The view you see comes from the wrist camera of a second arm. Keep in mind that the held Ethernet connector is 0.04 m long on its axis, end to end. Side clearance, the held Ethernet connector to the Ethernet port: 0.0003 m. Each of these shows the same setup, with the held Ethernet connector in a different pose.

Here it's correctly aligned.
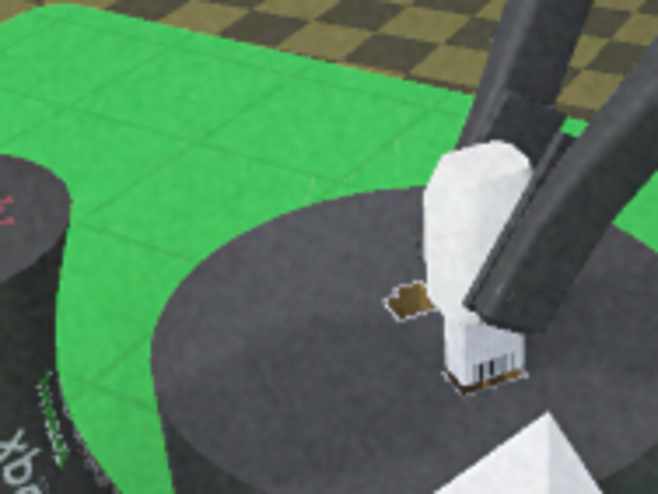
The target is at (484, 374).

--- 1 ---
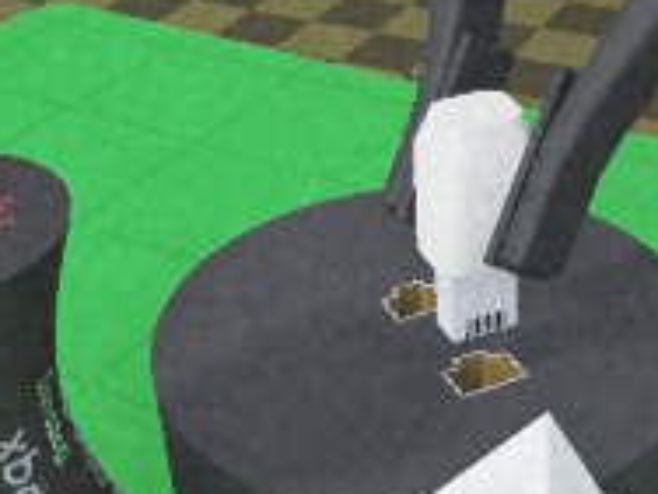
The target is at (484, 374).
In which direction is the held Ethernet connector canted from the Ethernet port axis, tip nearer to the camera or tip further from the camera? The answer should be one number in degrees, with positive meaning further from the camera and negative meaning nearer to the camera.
0
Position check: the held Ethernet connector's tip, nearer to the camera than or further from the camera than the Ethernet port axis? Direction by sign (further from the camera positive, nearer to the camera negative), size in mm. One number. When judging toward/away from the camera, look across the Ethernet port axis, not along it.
1
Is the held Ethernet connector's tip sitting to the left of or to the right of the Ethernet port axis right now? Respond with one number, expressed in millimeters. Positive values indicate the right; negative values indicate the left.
-1
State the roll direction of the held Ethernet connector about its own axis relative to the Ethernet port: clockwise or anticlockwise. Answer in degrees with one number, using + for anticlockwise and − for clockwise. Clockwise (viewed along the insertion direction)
-2
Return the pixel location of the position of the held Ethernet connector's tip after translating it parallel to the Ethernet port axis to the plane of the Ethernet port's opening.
(477, 371)

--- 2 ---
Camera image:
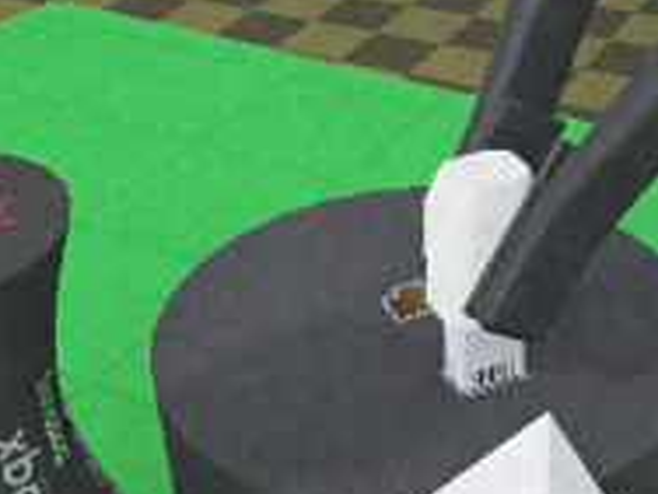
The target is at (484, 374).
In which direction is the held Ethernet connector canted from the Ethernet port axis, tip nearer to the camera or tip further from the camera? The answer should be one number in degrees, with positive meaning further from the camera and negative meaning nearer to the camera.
0
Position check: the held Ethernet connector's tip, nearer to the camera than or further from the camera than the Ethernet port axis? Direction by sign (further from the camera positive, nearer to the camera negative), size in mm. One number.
0
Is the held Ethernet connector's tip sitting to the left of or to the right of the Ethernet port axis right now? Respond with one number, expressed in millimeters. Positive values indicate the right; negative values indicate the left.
0
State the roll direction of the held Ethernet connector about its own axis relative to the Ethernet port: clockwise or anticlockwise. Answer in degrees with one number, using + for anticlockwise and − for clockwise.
0
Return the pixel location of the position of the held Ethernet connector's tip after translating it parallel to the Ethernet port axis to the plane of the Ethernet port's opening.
(484, 373)

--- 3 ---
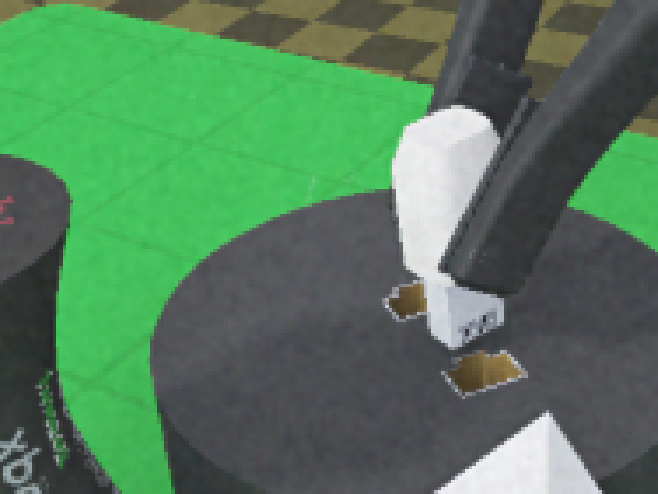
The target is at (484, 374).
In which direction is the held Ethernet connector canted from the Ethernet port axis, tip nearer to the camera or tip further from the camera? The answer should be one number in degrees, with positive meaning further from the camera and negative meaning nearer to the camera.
0
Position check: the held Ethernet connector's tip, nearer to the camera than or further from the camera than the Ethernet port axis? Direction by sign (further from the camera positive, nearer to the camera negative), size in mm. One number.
9
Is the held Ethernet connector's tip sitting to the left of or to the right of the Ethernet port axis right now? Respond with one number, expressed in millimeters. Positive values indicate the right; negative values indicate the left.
-3
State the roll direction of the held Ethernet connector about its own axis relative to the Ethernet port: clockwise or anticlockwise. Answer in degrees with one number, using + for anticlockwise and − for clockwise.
10
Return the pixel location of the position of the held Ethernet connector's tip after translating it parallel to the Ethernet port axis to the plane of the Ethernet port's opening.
(467, 344)

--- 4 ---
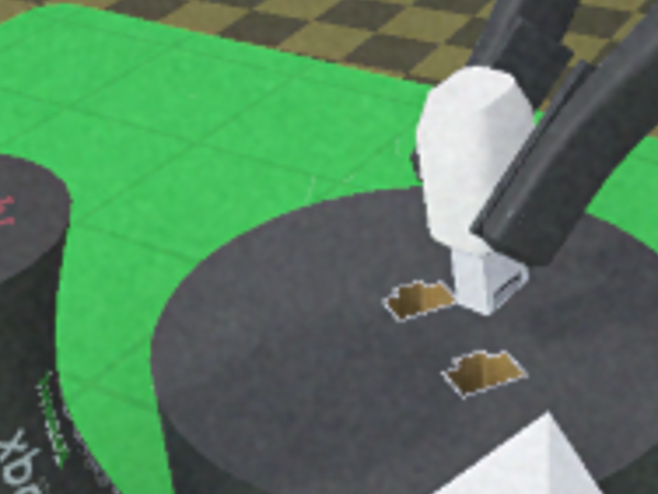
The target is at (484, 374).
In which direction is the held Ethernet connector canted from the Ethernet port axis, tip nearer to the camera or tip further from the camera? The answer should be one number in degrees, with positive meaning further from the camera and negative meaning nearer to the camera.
4
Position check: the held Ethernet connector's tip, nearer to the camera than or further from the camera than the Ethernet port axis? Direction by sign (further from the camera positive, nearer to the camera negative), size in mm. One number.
8
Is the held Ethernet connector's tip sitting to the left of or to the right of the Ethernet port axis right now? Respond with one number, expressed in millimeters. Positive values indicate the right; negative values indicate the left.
2
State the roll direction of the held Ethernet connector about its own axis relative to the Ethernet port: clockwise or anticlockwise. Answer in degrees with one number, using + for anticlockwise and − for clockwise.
24
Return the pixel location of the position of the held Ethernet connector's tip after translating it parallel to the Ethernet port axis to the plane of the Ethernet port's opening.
(493, 345)
